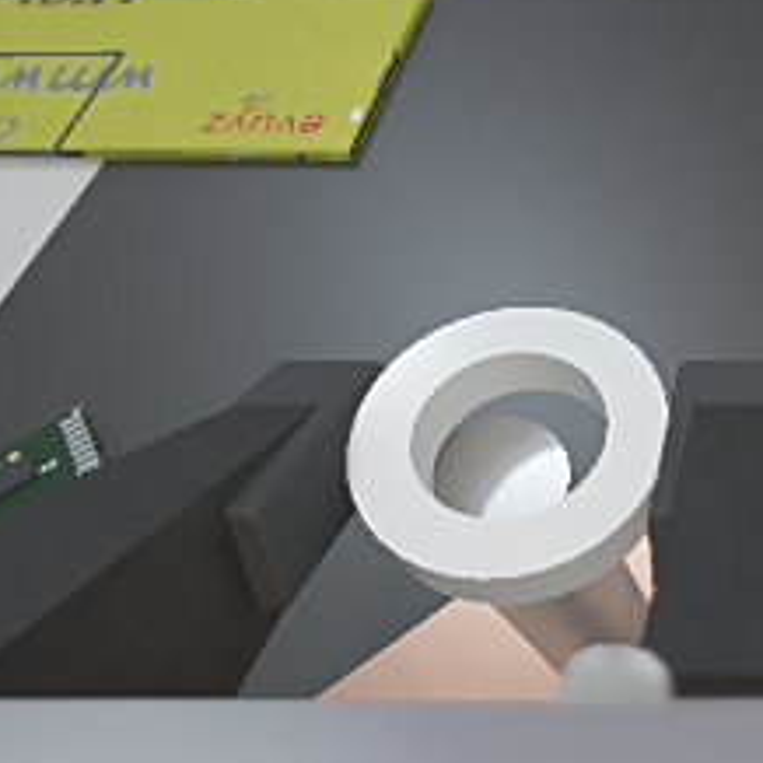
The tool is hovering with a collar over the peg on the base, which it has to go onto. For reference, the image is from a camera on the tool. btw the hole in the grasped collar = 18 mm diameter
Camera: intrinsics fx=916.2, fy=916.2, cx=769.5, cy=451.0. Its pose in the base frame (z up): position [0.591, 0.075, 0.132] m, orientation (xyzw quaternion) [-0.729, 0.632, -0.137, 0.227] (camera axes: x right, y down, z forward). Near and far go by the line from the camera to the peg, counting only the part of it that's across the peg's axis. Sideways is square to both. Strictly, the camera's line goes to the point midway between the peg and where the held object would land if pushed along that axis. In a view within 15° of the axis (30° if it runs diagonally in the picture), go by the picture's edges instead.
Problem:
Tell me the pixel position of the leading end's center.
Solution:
(525, 465)
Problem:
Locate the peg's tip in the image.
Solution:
(490, 484)
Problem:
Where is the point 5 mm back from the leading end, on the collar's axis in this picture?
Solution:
(513, 438)
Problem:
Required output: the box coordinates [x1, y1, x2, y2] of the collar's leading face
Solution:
[374, 346, 674, 605]
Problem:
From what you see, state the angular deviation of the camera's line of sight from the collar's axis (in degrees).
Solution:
33°
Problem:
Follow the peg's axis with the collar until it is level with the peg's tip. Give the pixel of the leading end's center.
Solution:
(530, 472)
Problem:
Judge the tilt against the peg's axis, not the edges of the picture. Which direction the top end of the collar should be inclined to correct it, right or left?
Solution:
It should be inclined to the left.
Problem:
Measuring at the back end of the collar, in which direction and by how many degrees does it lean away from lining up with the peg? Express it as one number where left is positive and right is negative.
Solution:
-4°
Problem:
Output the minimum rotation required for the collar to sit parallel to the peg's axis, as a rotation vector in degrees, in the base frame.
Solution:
[-5, -1, 0]
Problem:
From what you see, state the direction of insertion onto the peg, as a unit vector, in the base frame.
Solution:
[0.00, 0.00, -1.00]
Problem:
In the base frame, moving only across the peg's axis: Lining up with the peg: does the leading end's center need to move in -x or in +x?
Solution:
-x
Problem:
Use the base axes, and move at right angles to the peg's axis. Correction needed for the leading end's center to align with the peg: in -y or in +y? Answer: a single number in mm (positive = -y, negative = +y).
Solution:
-3.6
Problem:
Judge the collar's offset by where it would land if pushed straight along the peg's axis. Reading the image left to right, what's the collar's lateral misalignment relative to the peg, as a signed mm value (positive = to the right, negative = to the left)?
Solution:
+3.8 mm
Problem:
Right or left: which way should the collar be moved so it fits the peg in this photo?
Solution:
left
